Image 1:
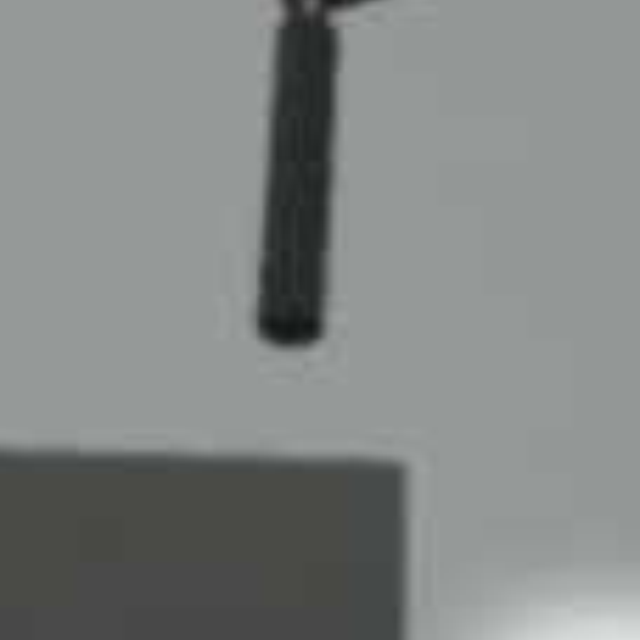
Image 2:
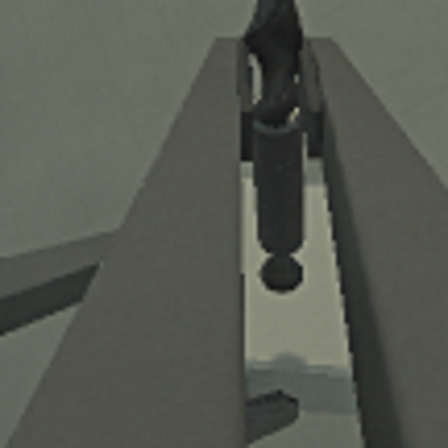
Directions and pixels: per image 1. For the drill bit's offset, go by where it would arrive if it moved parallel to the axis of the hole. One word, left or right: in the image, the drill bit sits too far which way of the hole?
right

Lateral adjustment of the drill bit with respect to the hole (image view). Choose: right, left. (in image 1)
Left

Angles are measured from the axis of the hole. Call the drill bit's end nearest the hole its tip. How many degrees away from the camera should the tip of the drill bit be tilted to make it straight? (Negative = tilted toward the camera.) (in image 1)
-3°

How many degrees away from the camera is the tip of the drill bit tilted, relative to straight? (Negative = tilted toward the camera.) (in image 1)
3°

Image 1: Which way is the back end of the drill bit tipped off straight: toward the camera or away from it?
The back end is tipped toward the camera.

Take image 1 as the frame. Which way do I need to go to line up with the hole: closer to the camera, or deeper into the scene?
Deeper into the scene.

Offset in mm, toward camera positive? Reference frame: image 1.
1 mm
